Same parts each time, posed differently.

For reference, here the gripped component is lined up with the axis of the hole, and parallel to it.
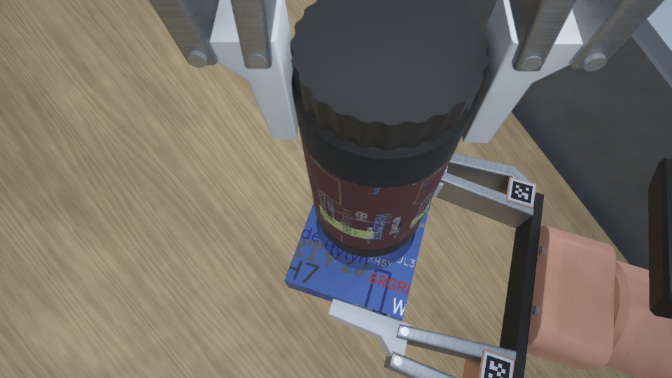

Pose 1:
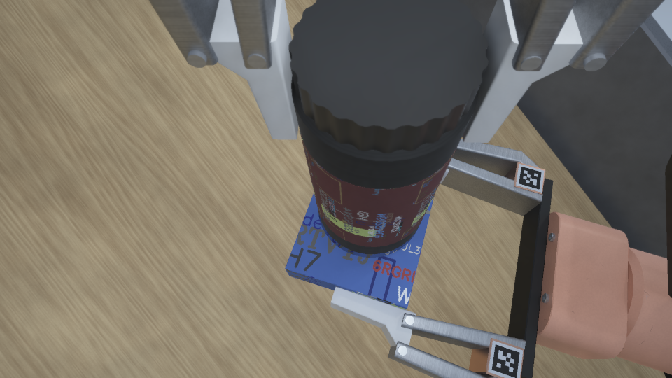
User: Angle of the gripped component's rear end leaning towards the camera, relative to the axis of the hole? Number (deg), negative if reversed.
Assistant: 1
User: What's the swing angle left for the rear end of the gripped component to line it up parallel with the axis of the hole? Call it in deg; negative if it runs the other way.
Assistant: 0
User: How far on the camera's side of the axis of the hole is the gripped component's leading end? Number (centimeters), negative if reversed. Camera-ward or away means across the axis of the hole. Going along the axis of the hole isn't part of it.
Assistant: 0.3
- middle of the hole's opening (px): (369, 207)

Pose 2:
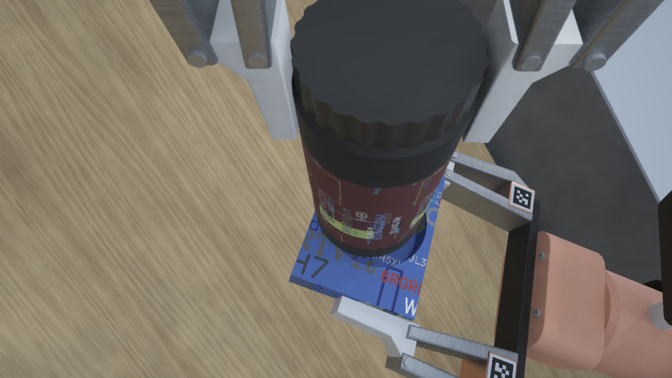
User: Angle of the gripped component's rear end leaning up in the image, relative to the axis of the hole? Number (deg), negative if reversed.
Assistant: 2
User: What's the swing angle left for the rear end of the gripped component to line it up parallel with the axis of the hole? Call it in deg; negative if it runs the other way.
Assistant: -11
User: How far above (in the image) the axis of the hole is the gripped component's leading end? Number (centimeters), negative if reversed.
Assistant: 0.1
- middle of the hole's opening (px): (377, 215)

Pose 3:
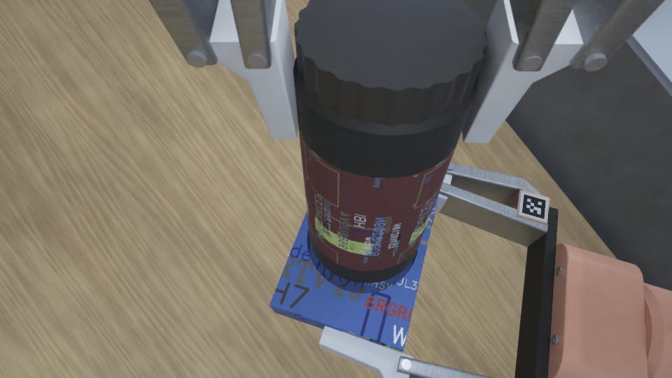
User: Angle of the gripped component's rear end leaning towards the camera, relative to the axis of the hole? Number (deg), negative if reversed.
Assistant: -8
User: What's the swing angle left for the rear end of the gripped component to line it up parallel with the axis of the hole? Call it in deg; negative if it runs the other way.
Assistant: 1
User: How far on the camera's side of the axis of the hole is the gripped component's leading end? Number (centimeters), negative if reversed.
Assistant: -0.1
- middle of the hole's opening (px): (362, 237)

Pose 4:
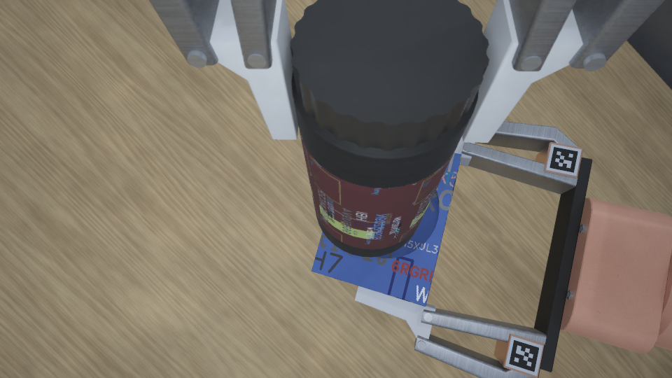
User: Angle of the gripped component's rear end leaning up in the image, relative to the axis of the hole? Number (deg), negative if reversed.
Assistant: 13
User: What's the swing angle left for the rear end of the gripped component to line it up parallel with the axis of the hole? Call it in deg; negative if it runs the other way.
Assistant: 13
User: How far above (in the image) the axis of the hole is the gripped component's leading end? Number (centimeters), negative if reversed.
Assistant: -0.2
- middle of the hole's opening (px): (386, 206)
